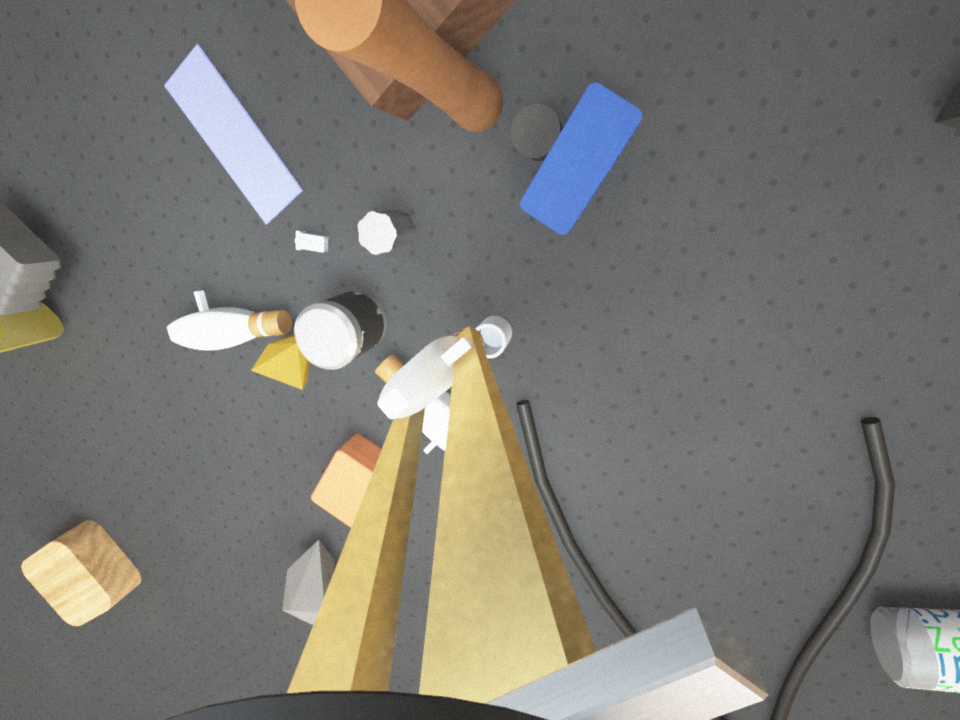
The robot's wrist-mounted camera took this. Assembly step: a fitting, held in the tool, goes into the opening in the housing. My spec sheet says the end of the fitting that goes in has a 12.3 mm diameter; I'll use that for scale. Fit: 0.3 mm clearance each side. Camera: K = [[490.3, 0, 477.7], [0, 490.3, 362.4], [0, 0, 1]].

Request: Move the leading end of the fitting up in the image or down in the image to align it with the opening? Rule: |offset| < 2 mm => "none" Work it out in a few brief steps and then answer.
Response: Tip at (470, 341), opening at (488, 341)
Gap along the axis ≈ 11.7 mm
Pushed straight in, it lands at (477, 334)
Its miss has a component of 6.4 px up in the image
Scale that way ≈ 2.23 px/mm
Offset = 6.4 / 2.23 = 2.9 mm
Final answer: Down
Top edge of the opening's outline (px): (488, 326)
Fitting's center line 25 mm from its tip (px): (448, 359)
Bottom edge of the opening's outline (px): (488, 355)
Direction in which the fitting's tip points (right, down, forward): [0.31, -0.30, 0.90]
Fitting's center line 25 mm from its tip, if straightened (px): (453, 359)
